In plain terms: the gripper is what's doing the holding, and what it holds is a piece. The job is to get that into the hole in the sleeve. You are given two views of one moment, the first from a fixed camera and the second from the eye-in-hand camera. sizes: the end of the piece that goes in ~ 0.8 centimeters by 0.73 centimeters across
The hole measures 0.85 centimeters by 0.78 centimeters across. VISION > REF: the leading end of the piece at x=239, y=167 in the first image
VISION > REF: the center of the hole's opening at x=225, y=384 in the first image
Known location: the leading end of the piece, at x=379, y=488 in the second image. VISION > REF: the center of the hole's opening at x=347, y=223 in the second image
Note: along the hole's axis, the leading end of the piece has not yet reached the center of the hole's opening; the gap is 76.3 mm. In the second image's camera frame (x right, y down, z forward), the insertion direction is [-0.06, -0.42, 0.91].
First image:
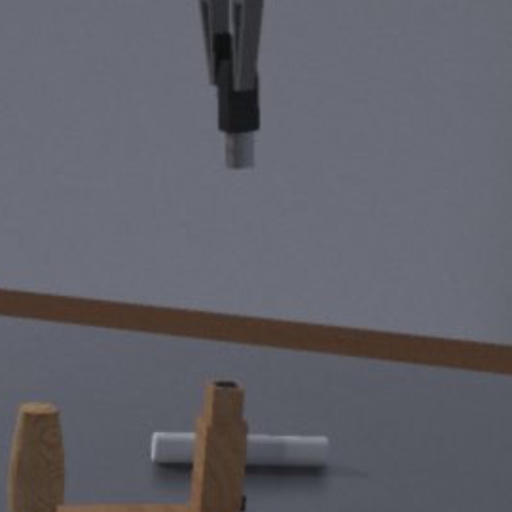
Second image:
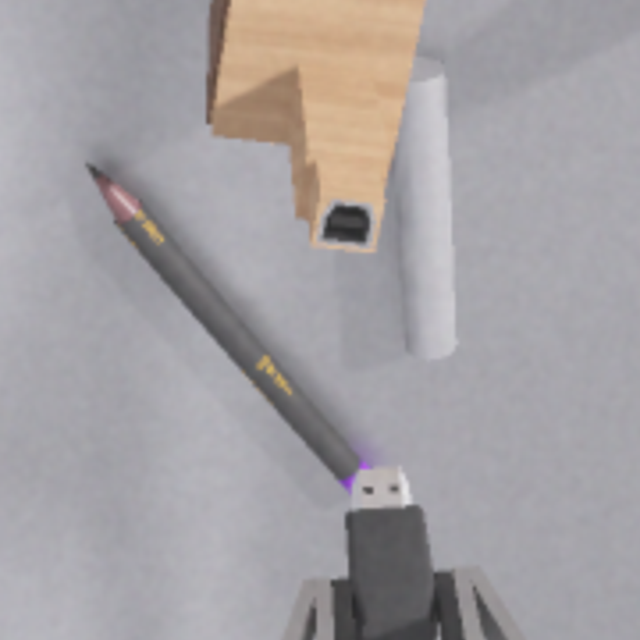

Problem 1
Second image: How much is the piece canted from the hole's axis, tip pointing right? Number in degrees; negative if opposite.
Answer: 1
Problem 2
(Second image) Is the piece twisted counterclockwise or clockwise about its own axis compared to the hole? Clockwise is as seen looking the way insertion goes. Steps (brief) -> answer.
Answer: Across its tip, its midline runs from x=351, y=490 to x=408, y=486
Matched to the hole, that would run from x=351, y=485 to x=407, y=491
So it's rolled about 13° counterclockwise
=> Counterclockwise
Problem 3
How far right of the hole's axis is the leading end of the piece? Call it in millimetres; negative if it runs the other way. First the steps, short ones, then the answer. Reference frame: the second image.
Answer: Tip at x=379, y=488, hole at x=347, y=223
Gap along the axis ≈ 76.3 mm
Pushed straight in, it lands at x=340, y=213
Its miss has a component of 5.4 px left
Scale that way ≈ 5.41 px/mm
Offset = 5.4 / 5.41 = 1.0 mm
=> -1.0
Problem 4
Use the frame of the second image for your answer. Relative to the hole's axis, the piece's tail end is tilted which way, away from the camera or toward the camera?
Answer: Toward
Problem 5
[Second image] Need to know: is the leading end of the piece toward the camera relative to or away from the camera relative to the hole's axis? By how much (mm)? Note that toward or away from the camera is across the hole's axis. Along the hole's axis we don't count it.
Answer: Toward, 2.4 mm
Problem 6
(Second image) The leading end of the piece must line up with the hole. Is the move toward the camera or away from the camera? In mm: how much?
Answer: Away, 2.4 mm
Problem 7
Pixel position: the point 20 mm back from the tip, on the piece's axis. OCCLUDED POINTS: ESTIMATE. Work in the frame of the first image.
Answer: x=238, y=105
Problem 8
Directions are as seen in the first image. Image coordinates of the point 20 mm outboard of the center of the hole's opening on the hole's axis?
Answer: x=230, y=330
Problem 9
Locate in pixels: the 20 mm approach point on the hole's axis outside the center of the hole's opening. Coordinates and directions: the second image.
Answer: x=356, y=283
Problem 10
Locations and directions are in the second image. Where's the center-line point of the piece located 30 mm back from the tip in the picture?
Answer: x=395, y=623
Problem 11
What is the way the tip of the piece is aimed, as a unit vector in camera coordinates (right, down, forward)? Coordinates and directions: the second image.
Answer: [-0.03, -0.30, 0.95]
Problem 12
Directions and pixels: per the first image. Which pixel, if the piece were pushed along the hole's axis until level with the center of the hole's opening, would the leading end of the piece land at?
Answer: x=221, y=385
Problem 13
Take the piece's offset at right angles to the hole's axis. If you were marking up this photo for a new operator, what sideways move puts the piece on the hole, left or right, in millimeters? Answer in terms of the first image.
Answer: Right, 1.5 mm
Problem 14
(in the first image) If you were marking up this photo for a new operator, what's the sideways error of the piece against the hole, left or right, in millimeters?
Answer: Left, 1.5 mm
